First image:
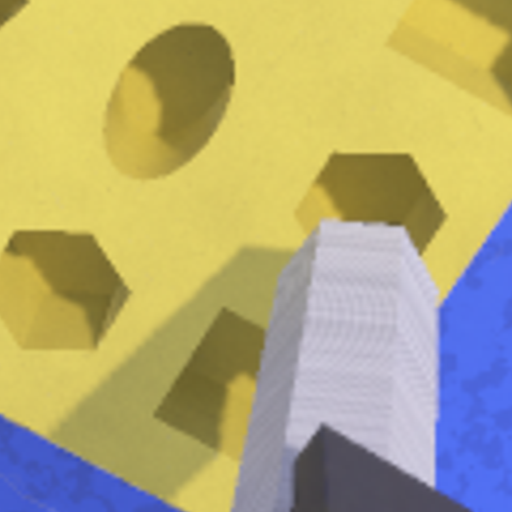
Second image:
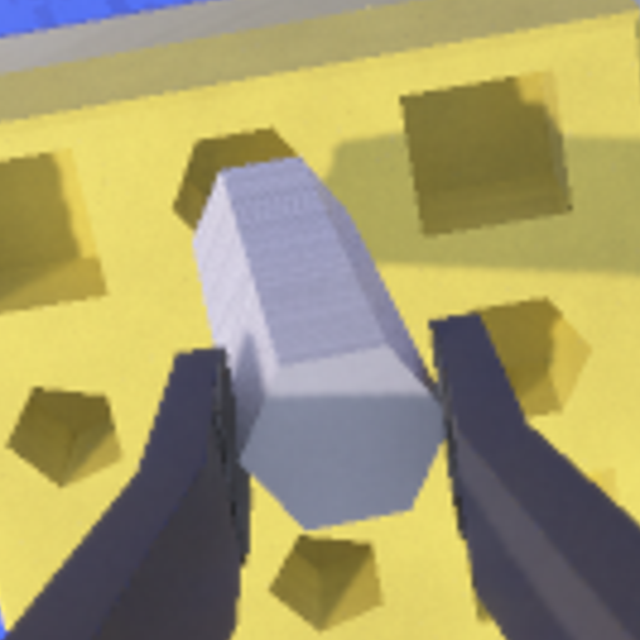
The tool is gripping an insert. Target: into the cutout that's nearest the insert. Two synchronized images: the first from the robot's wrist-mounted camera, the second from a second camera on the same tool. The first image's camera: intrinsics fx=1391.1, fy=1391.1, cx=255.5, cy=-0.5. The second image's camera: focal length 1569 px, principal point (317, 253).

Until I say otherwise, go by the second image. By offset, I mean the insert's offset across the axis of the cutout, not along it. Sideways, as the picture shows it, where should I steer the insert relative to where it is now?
Further left

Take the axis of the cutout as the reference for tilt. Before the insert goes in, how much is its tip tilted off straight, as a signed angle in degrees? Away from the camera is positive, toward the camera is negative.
+2°

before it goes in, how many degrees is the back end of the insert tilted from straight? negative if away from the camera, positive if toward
+2°

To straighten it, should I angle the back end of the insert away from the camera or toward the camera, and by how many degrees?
Away from the camera, 2 degrees

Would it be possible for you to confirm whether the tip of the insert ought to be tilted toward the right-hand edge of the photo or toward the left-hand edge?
It ought to be tilted toward the right-hand edge.
